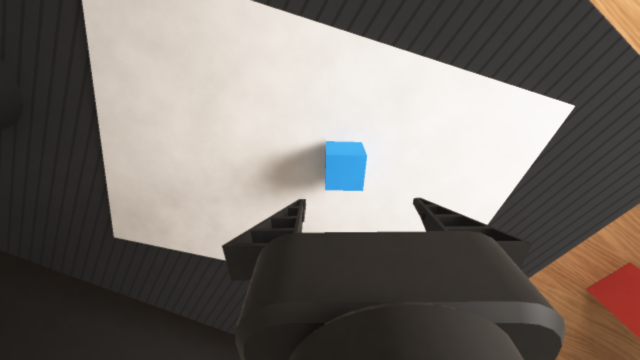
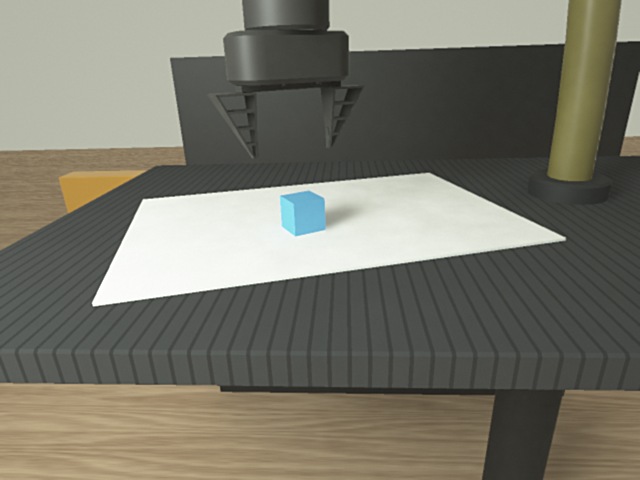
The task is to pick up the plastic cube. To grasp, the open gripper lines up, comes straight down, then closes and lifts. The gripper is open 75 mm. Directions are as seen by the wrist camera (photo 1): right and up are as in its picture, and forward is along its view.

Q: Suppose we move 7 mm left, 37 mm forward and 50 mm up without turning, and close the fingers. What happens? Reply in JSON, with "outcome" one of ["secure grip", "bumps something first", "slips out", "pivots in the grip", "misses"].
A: {"outcome": "misses"}

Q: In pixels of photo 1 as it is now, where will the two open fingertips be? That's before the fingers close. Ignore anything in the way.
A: (299, 140) and (388, 138)

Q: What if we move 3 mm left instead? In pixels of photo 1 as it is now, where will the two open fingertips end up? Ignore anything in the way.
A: (302, 201) and (408, 200)

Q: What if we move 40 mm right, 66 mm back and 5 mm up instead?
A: (387, 203) and (558, 201)

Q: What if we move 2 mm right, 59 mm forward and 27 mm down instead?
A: (311, 224) and (391, 223)

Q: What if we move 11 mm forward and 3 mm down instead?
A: (306, 204) and (407, 203)

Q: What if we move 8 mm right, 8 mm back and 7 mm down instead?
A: (317, 213) and (429, 211)

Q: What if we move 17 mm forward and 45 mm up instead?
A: (307, 142) and (404, 140)

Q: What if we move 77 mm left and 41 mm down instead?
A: (197, 260) and (302, 259)

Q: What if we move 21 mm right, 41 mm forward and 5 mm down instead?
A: (332, 203) and (419, 202)
